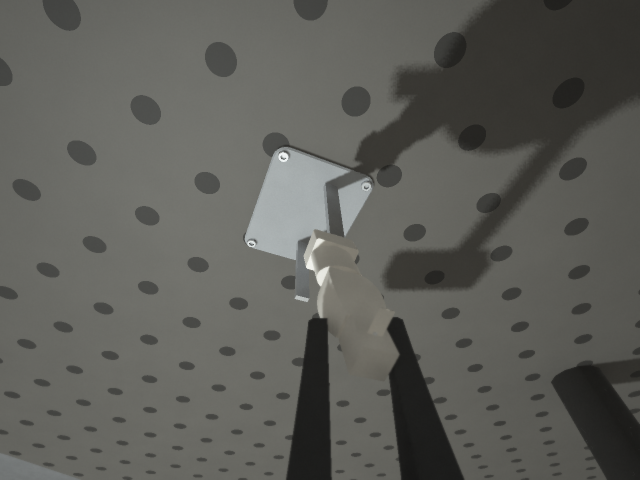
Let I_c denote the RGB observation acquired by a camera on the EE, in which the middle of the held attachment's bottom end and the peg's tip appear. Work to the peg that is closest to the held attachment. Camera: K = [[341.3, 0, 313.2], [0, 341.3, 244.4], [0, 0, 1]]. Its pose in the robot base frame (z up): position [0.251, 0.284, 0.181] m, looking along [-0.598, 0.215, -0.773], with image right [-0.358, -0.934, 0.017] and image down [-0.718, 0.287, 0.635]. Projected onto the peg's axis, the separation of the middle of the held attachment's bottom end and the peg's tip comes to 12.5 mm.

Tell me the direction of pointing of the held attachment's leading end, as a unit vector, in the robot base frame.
[-0.21, 0.20, -0.96]
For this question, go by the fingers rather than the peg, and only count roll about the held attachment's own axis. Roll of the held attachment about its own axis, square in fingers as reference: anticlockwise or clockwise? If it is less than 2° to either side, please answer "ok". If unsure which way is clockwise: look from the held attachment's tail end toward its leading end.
clockwise
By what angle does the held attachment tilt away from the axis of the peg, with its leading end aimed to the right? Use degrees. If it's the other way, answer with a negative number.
-8
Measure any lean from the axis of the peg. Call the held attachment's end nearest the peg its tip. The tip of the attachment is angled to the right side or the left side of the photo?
It is angled to the left side.
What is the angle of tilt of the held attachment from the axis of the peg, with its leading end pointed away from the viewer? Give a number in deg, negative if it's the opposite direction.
+15
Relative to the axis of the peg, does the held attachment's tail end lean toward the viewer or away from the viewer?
toward
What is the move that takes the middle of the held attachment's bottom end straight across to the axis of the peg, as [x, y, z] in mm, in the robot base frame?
[-5.0, -2.9, 0.0]
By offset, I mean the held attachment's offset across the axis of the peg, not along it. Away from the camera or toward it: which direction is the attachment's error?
Toward the camera.
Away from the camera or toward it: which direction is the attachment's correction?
Away from the camera.
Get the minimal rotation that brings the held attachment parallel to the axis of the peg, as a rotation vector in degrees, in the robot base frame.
[-11, -12, 0]
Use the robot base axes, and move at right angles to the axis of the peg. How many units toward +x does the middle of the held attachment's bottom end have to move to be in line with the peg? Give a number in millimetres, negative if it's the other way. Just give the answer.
-5.0
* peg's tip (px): [335, 237]
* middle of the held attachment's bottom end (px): [328, 248]
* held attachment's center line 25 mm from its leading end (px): [338, 275]
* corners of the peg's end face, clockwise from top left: [329, 233], [344, 237], [341, 242], [327, 237]
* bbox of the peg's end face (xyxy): [327, 233, 344, 242]
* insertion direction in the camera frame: [-0.02, -0.63, 0.77]
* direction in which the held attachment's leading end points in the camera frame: [-0.12, -0.40, 0.91]
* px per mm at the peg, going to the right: 2.1
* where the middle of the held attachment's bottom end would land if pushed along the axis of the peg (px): [326, 231]
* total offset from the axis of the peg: 5.8 mm
